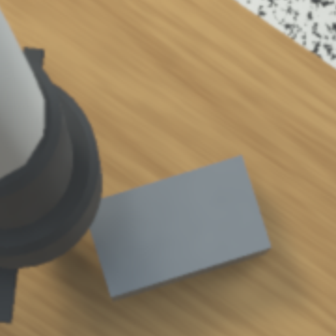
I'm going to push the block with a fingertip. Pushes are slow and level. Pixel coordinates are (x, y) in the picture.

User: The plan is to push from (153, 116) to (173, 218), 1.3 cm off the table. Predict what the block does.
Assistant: It slides along with almost no turn.
